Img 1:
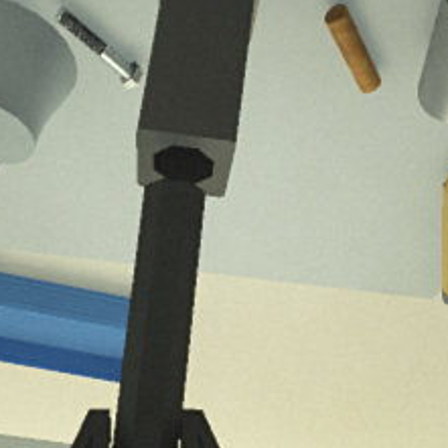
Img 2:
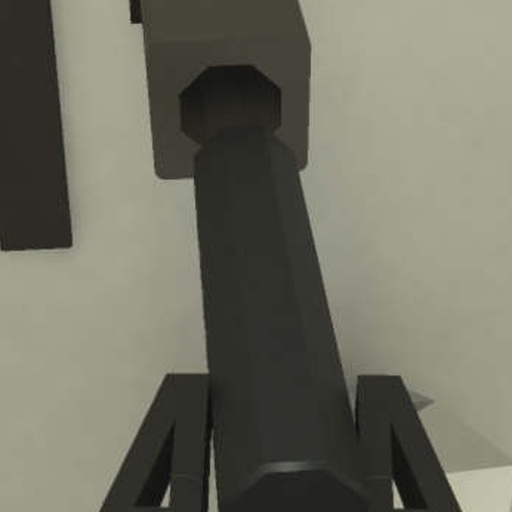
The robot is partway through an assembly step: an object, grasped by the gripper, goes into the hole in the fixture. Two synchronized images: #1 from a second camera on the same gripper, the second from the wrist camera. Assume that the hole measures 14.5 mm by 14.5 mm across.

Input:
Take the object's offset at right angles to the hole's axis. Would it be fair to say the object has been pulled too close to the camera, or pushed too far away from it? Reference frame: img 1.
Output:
pulled

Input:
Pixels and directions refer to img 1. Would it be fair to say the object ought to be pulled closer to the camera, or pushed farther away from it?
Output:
pushed

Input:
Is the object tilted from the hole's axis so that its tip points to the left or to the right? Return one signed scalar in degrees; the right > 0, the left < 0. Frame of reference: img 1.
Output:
-2

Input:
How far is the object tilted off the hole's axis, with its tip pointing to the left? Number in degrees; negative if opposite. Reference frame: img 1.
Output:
2

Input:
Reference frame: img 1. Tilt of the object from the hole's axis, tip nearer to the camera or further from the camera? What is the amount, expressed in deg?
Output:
nearer, 7°

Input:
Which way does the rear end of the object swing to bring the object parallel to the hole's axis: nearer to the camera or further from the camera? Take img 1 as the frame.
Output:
nearer
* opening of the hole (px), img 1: (183, 165)
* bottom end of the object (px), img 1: (175, 192)
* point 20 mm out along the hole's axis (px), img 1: (172, 239)
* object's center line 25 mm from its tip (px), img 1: (163, 296)
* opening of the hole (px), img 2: (230, 110)
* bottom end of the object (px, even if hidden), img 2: (243, 170)
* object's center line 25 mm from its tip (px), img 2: (257, 265)
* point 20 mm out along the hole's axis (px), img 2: (245, 190)
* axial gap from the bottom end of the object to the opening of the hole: 10.0 mm
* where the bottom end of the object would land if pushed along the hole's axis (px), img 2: (237, 132)
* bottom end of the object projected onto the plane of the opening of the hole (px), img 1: (180, 155)

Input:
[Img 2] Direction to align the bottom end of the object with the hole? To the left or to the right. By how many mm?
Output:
left, 0.3 mm
